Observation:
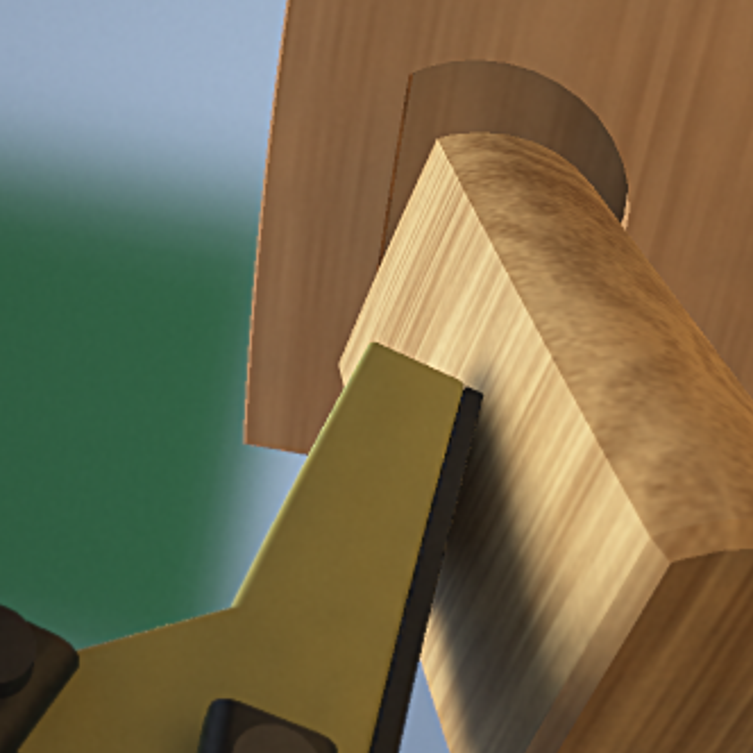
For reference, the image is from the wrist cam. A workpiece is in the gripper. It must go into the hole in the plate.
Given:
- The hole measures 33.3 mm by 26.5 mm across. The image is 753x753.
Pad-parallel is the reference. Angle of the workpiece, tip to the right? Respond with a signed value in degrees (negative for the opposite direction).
-19

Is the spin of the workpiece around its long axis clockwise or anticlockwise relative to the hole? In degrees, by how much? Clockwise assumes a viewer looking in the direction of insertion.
15 deg clockwise

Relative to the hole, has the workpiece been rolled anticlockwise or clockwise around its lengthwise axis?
clockwise

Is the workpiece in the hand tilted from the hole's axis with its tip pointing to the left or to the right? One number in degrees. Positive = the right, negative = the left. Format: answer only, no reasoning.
-17

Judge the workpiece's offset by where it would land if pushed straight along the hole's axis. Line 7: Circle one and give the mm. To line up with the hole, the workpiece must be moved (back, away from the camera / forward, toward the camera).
Forward, toward the camera, 2.4 mm
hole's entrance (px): (477, 205)
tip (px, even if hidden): (463, 274)
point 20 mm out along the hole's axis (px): (459, 292)
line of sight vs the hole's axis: 25 deg
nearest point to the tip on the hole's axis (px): (467, 253)
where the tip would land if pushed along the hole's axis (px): (473, 225)
